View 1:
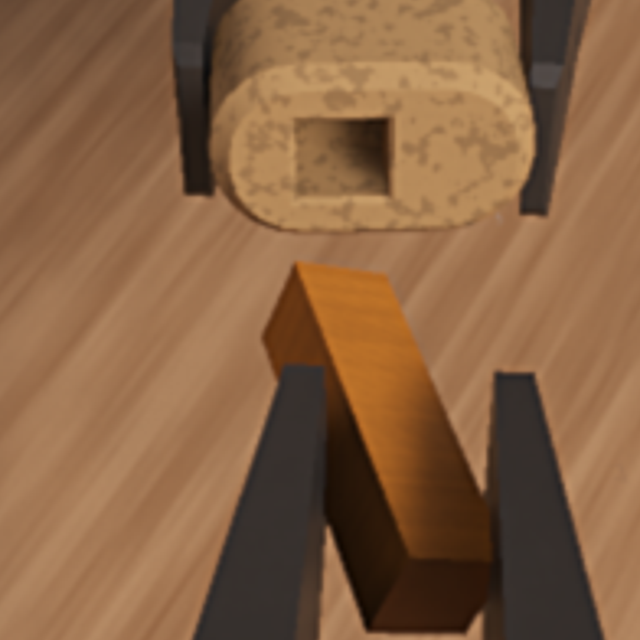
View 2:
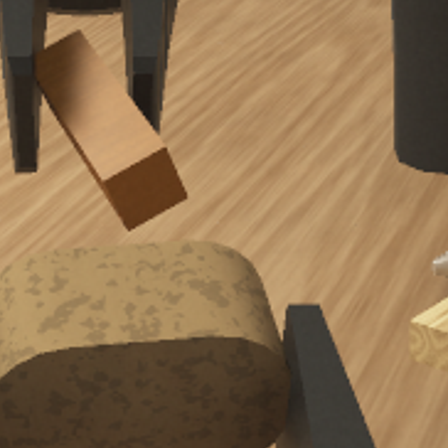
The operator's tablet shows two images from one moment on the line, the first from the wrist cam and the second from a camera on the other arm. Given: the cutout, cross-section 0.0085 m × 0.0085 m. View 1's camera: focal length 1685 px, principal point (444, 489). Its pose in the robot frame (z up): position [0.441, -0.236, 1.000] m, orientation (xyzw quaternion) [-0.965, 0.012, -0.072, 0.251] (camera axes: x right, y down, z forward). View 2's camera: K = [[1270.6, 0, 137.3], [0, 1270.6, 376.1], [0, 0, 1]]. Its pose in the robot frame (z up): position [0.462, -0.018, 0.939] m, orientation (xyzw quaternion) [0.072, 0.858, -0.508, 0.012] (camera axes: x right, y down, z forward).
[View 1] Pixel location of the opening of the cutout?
(342, 161)
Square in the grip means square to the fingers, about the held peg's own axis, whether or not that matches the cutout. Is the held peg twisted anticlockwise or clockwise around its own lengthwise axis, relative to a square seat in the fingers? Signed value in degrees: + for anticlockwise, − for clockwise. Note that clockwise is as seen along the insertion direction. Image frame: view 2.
-22
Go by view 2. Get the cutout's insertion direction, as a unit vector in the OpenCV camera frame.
[0.13, 0.68, -0.72]
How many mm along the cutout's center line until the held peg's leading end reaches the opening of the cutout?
20 mm
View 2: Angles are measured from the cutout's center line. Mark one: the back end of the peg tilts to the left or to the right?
left
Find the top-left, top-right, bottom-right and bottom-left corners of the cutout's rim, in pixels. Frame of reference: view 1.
(294, 122), (389, 121), (388, 198), (296, 200)
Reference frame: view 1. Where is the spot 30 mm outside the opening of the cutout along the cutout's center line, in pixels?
(361, 386)
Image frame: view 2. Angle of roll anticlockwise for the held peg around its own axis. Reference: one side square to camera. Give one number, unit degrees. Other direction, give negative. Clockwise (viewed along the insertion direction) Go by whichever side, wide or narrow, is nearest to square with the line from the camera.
7
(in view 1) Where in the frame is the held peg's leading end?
(323, 305)
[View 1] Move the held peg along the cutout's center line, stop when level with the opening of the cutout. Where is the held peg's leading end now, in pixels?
(313, 161)
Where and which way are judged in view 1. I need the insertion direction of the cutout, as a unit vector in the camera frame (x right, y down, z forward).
[-0.09, -0.72, 0.69]
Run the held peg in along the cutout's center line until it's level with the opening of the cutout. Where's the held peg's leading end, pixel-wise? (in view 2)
(172, 301)
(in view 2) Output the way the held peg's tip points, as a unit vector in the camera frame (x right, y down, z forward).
[0.34, 0.61, -0.71]
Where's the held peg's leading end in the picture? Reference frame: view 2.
(146, 189)
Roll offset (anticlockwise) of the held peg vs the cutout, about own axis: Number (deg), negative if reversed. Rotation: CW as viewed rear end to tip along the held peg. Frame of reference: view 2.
-22
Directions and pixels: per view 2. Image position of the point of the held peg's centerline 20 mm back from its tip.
(91, 109)
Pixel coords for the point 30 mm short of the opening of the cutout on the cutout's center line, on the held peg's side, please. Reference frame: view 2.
(114, 144)
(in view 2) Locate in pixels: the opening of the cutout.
(148, 303)
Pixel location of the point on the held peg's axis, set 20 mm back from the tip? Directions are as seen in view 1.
(392, 481)
